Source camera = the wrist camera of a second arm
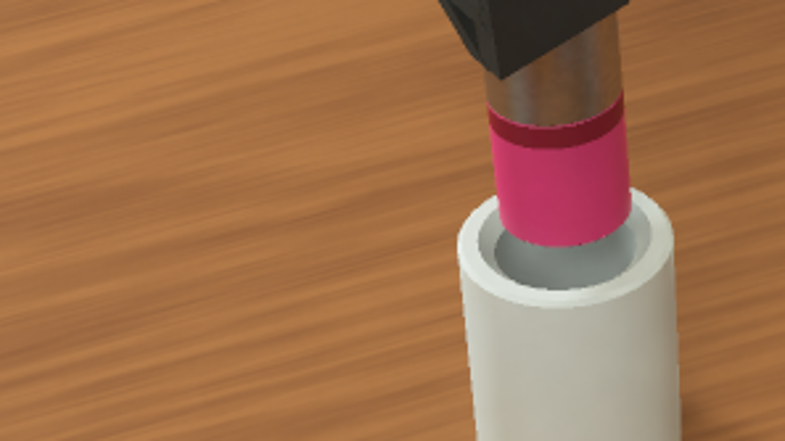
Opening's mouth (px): (564, 236)
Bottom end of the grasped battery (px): (565, 212)
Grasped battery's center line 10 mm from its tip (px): (555, 105)
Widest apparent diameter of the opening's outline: 142 px
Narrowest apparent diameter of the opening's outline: 85 px
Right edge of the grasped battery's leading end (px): (629, 206)
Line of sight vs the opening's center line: 52.8 deg
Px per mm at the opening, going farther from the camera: 7.6
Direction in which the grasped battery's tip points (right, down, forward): [0.12, 0.82, 0.56]
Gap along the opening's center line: 1.8 mm
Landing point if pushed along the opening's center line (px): (566, 230)

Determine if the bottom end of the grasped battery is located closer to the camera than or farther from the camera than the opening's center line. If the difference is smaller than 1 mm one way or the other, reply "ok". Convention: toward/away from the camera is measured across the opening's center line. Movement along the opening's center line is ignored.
ok

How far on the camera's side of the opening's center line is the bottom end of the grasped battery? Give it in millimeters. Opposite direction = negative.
-0.7
